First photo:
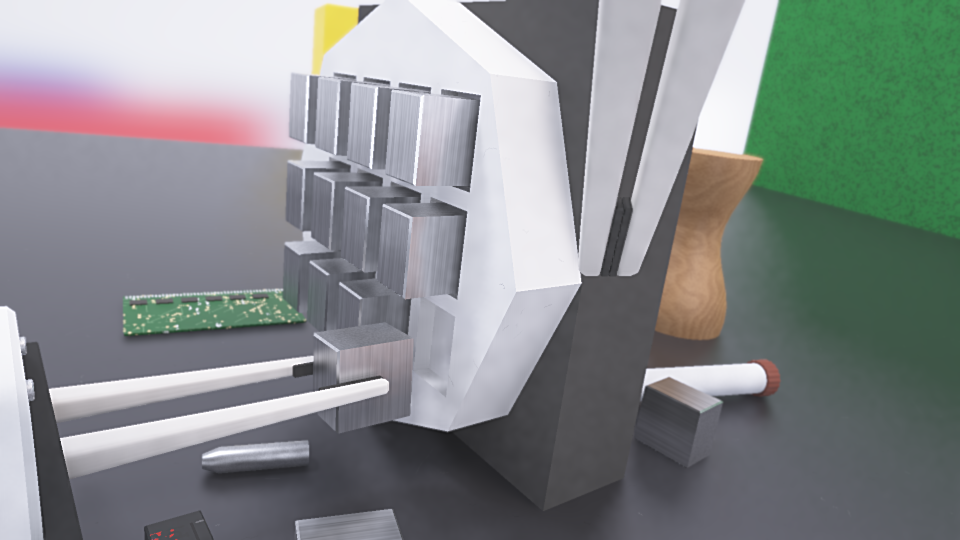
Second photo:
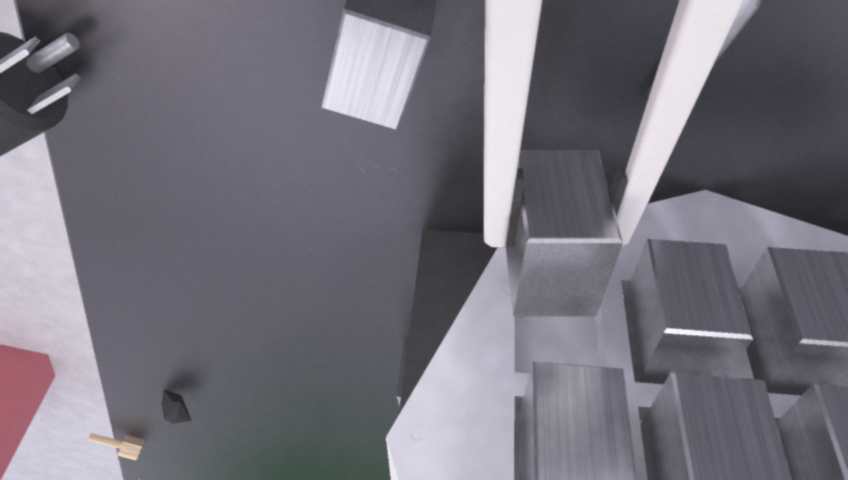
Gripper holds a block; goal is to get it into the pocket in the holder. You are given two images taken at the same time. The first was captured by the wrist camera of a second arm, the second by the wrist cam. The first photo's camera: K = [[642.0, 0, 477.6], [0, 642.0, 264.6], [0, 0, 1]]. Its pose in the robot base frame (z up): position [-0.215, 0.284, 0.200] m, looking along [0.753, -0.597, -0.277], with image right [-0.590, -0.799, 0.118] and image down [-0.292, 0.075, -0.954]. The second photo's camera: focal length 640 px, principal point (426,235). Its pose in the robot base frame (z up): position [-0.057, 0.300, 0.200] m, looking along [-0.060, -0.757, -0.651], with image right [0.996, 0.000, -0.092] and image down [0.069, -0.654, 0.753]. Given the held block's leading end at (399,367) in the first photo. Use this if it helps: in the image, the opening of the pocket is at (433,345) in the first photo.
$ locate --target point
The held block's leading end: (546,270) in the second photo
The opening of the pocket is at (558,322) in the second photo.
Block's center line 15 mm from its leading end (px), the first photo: (361,375)
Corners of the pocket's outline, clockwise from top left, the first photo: (420,295), (455,316), (445,397), (413,371)
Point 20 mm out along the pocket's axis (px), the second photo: (571,277)
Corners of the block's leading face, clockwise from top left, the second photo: (506,230), (575,230), (592,315), (515,315)
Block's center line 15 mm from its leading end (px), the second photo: (556,231)
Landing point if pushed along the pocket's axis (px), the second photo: (537,310)
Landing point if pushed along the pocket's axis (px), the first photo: (440,359)
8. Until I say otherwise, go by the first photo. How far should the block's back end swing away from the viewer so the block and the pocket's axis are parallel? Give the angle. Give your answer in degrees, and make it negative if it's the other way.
0
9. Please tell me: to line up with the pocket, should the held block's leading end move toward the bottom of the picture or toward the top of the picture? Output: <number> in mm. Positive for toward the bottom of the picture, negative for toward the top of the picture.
-5.7
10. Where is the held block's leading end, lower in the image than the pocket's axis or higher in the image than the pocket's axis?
Lower
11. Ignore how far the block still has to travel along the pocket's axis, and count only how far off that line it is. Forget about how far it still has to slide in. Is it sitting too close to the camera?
Yes
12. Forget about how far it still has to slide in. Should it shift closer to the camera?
No
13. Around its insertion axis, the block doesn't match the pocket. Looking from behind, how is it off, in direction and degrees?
Counter-clockwise by 5°
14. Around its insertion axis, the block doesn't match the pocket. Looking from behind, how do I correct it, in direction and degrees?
Clockwise by 5°
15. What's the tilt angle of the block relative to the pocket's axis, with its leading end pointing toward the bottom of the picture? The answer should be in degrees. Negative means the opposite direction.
0
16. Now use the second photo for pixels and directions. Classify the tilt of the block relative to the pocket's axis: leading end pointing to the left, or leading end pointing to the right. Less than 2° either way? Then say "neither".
neither
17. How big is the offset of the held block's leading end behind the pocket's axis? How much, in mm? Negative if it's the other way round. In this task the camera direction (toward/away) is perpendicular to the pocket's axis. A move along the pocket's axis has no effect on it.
2.2
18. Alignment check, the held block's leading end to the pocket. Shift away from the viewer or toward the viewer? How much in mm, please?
2.2 mm toward
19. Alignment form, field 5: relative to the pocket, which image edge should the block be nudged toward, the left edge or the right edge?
Right edge
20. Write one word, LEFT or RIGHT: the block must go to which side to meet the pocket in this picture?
RIGHT
